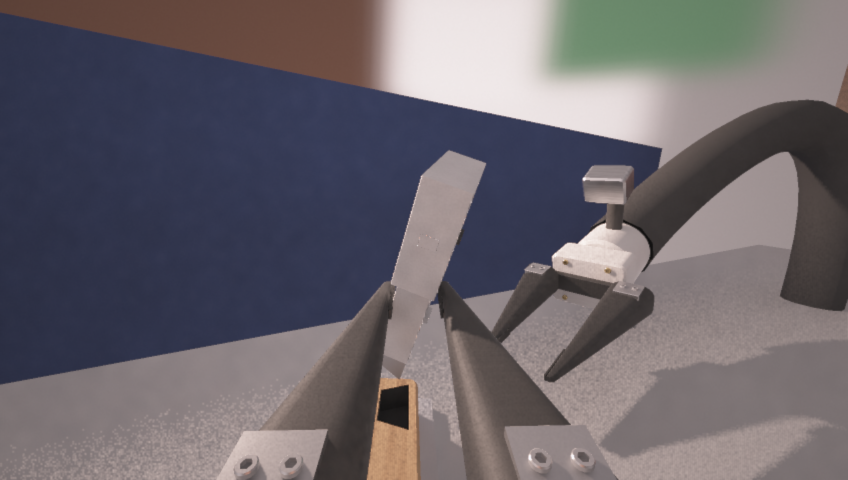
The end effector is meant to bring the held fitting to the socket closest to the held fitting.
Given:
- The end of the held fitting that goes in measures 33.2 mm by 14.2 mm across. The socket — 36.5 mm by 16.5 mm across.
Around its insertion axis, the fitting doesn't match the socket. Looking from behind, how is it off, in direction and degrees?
Clockwise by 14°

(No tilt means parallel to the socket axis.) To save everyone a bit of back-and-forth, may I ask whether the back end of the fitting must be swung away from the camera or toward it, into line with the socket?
Away

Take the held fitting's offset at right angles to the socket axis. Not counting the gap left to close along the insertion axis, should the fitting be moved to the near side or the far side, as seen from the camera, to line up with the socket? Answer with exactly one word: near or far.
near

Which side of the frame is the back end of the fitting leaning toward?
Right

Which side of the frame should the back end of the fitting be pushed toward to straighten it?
Left
